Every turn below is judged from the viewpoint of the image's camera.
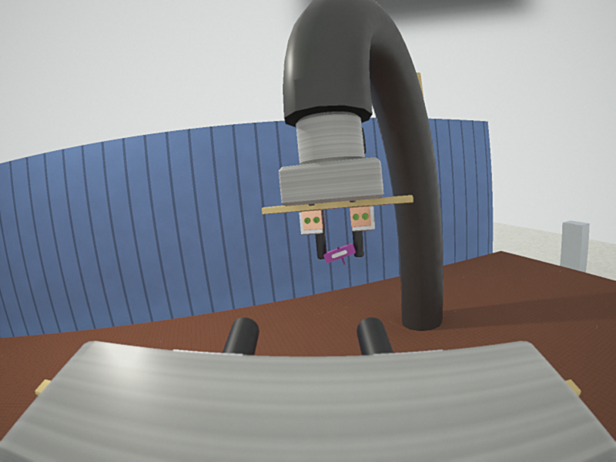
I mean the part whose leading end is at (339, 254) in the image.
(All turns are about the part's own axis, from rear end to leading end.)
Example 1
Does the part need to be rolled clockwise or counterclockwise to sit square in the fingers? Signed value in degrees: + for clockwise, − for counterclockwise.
+16
